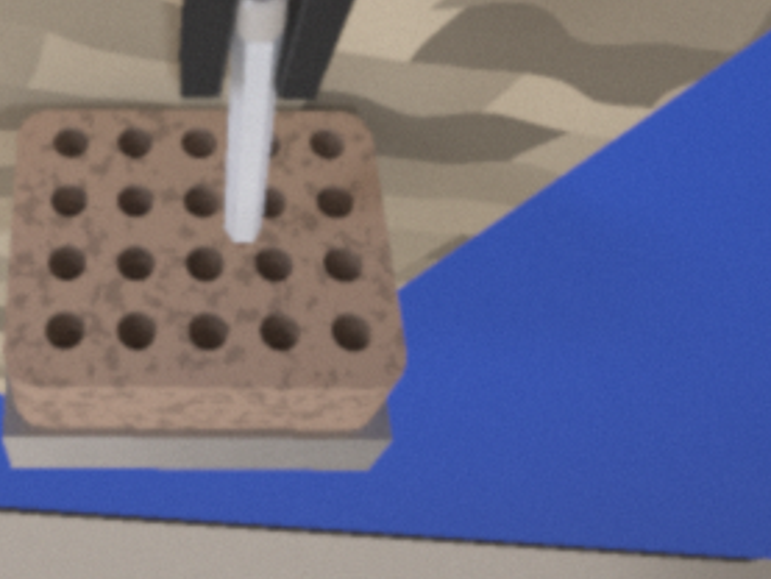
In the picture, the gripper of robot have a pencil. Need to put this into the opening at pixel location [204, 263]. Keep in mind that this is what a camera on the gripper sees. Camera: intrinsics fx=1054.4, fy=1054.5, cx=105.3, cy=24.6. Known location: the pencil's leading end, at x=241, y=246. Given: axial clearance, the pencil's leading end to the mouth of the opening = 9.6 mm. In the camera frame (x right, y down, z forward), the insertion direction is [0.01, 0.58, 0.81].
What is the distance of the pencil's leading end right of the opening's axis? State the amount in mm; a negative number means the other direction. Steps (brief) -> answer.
Leading end at x=241, y=246, opening at x=204, y=263
Gap along the axis ≈ 9.6 mm
Pushed straight in, it lands at x=237, y=262
Its miss has a component of 31.8 px right
Scale that way ≈ 4.13 px/mm
Offset = 31.8 / 4.13 = 7.7 mm
=> +7.7

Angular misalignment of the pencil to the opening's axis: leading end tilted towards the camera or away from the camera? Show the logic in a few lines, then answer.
Leading end at x=241, y=246
50 mm back along its center line: x=248, y=155
If it were straight, that would be at x=266, y=142
The difference has a component of 15.9 px towards the camera
At about 4.38 px/mm, that's 15.9 / 4.38 = 3.6 mm
Its back end leans asin(3.6 / 50) = 4° that way, so its leading end points away from the camera
=> away

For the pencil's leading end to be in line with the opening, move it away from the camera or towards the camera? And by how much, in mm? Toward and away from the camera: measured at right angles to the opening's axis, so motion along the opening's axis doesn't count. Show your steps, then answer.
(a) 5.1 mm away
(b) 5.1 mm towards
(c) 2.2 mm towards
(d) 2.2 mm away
Leading end at x=241, y=246, opening at x=204, y=263
Gap along the axis ≈ 9.6 mm
Pushed straight in, it lands at x=237, y=262
Its miss has a component of 8.2 px away from the camera
Scale that way ≈ 3.81 px/mm
Offset = 8.2 / 3.81 = 2.2 mm
=> c

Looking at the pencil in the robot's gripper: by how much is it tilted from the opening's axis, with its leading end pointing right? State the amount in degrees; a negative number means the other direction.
+3
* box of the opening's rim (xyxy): [185, 245, 224, 282]
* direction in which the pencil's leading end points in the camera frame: [0.08, 0.54, 0.84]
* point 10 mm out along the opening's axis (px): x=207, y=246
